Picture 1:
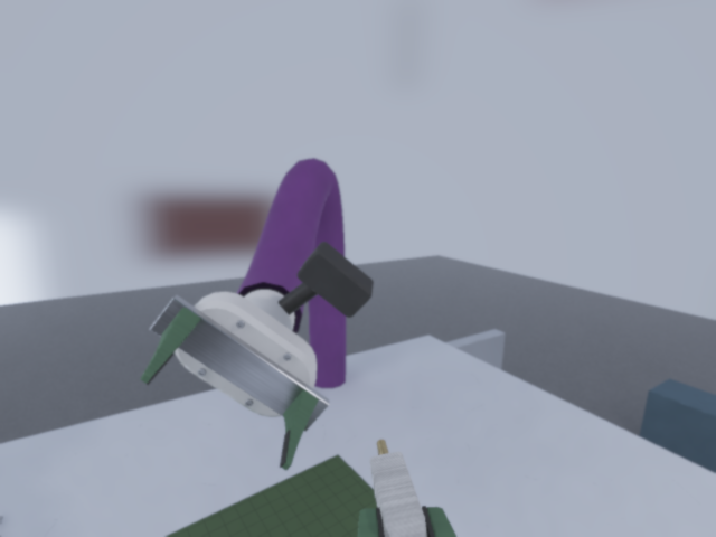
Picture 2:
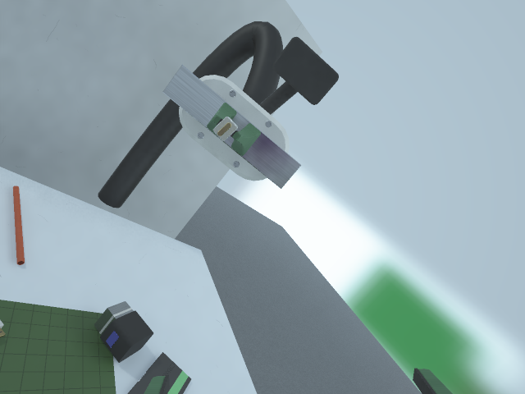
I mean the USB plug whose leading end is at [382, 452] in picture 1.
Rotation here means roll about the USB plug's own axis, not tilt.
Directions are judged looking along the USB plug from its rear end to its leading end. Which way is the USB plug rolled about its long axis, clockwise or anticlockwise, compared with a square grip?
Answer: Anticlockwise

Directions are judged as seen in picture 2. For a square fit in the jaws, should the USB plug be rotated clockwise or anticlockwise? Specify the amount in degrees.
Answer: Anticlockwise, 9 degrees

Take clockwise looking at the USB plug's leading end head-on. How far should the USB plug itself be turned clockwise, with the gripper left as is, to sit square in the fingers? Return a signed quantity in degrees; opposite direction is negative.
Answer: -9
